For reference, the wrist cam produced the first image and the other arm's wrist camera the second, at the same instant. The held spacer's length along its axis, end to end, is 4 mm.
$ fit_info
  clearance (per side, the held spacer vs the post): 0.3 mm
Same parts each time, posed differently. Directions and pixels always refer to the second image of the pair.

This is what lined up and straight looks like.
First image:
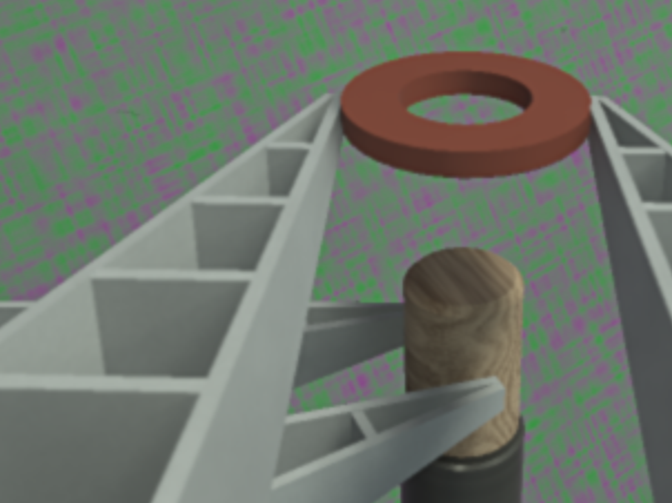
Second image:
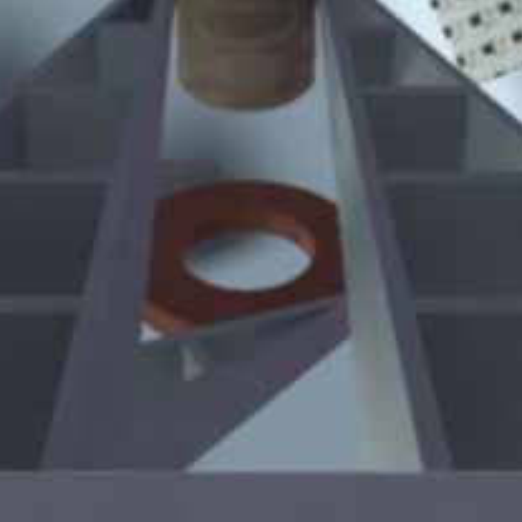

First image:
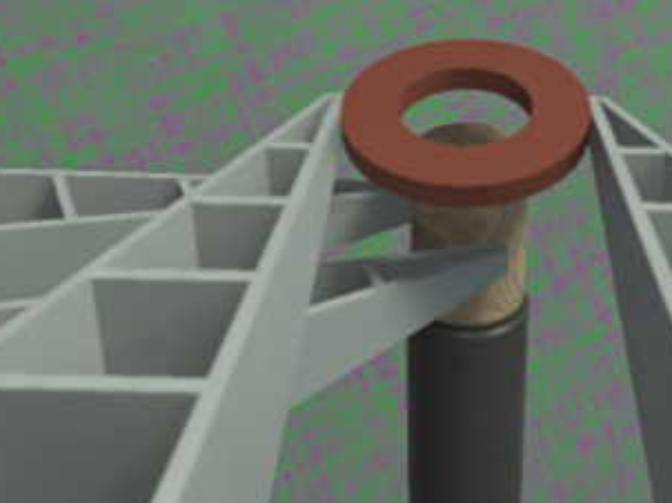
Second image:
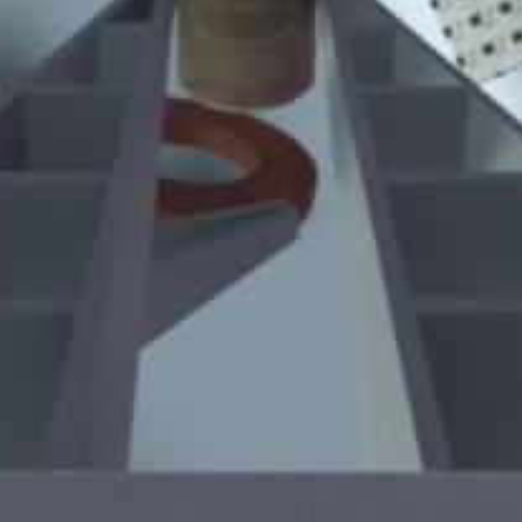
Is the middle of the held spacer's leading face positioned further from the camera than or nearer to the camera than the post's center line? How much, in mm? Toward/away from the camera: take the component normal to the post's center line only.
5 mm nearer

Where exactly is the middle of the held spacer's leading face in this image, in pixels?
(187,148)

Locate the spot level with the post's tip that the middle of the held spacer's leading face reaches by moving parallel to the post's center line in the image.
(186,100)

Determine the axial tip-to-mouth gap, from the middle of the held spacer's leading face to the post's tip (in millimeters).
7

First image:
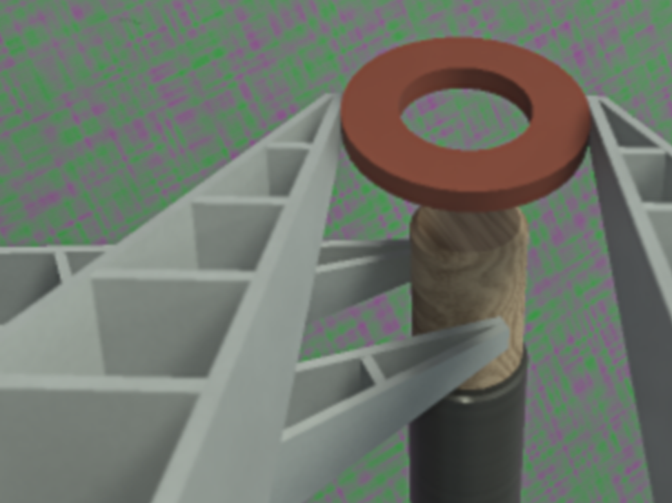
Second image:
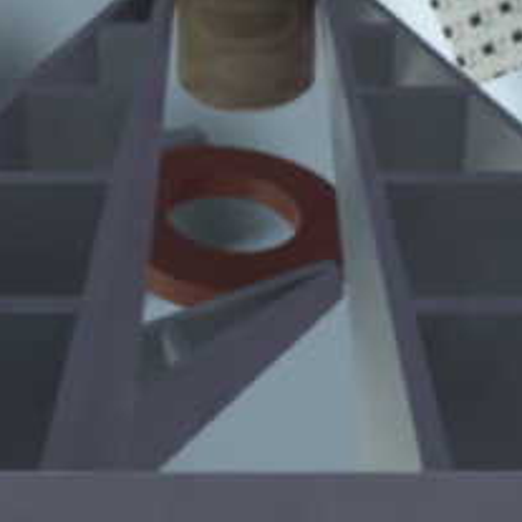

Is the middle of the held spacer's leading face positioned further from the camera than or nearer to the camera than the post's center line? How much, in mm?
2 mm nearer

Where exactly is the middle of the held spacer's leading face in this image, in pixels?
(232,209)

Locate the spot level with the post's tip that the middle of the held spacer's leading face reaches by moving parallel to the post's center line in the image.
(231,90)

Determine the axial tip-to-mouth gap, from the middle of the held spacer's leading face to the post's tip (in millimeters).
19
